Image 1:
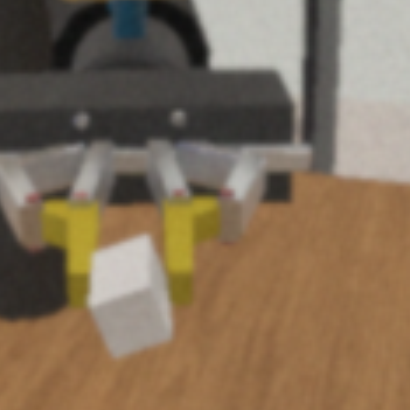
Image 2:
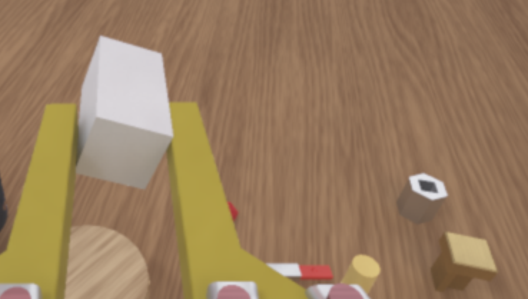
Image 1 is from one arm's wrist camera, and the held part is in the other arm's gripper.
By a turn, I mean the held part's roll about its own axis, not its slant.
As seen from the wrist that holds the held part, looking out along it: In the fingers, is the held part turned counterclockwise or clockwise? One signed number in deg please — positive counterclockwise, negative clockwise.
-20

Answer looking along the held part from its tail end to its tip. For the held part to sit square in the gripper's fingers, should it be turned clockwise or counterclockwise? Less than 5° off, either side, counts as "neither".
counterclockwise

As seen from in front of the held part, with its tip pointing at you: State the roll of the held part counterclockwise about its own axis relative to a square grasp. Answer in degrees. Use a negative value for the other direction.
20

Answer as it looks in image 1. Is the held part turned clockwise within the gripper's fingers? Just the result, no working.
no
